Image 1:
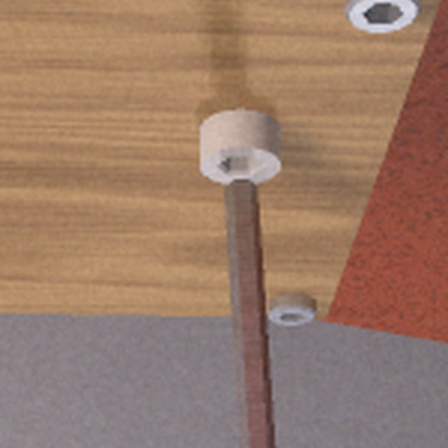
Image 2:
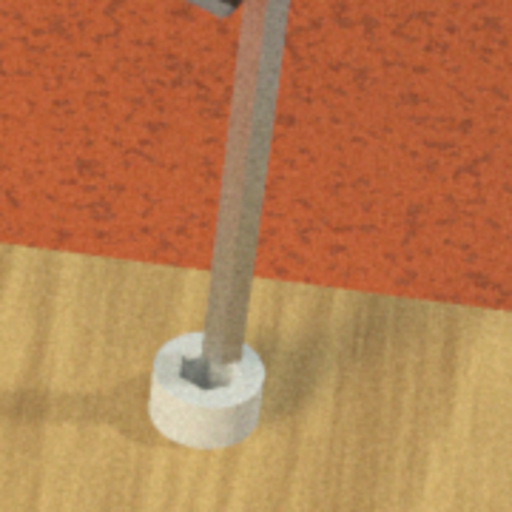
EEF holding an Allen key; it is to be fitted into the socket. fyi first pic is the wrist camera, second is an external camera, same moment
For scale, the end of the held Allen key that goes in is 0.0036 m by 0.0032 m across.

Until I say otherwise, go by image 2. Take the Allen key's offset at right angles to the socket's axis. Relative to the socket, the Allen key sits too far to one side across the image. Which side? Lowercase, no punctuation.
right
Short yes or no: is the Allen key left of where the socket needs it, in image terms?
No
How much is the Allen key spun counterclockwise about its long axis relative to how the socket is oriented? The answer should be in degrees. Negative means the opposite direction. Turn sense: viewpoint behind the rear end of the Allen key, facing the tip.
1.4
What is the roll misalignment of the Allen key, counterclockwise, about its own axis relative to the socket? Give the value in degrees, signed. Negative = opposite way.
1.4
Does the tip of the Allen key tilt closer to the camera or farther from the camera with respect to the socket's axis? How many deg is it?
2.9° closer
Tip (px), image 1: [240, 185]
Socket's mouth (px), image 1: [240, 166]
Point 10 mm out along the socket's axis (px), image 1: [241, 253]
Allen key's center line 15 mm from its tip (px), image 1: [249, 316]
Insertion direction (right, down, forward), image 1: [0.01, -0.95, 0.30]
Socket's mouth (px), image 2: [208, 369]
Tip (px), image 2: [221, 353]
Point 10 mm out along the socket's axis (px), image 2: [221, 272]
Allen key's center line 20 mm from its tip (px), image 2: [248, 143]
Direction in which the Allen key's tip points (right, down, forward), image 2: [-0.04, 0.73, 0.69]
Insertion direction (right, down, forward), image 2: [-0.03, 0.69, 0.72]
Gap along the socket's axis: 1.8 mm
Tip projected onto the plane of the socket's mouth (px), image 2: [219, 370]
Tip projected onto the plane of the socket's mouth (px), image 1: [240, 170]
